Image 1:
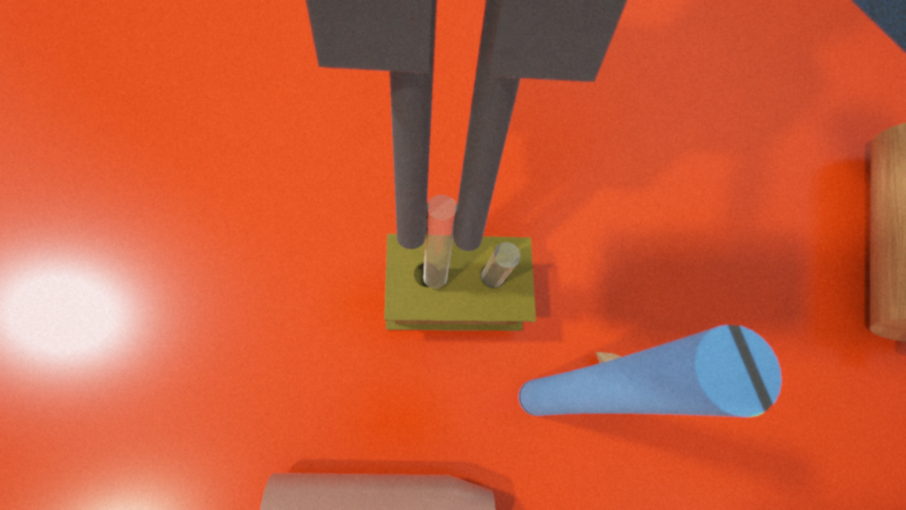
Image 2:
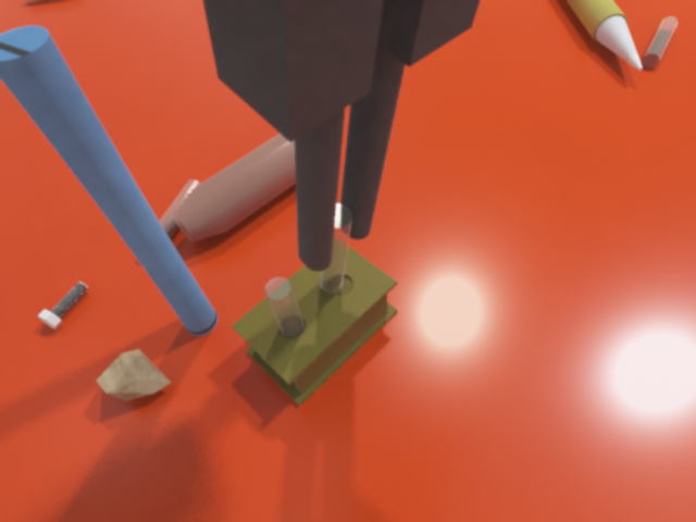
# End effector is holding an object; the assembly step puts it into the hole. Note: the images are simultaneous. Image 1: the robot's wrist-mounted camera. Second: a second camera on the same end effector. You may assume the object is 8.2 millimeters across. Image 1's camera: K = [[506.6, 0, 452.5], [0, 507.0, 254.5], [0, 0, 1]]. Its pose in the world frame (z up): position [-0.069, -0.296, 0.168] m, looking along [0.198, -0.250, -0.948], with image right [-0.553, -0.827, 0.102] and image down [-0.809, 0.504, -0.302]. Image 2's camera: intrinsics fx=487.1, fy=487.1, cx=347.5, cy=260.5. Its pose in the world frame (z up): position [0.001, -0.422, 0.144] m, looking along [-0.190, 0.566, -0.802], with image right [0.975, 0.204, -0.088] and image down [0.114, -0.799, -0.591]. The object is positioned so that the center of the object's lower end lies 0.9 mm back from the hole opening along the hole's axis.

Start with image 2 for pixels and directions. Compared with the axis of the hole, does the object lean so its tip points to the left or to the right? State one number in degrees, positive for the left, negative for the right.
8
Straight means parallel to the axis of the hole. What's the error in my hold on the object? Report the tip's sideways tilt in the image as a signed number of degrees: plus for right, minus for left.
-8°
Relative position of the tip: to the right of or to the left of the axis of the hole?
Left
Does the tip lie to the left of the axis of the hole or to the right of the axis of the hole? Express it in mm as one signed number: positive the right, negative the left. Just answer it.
-3.2
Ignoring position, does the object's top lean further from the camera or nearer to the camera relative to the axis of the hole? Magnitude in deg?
Nearer, 9 degrees
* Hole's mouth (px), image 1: (427, 274)
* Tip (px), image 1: (435, 278)
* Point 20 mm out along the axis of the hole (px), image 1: (431, 257)
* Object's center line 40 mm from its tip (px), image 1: (441, 214)
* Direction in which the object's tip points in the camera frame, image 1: [-0.07, 0.49, 0.87]
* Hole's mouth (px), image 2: (340, 284)
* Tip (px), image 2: (331, 284)
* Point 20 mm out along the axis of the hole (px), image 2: (334, 250)
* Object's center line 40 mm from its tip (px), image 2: (337, 222)
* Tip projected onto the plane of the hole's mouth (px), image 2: (331, 285)
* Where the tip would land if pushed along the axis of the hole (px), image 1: (435, 279)
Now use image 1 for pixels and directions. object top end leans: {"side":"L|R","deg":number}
{"side":"L","deg":4}
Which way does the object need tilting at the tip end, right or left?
Left
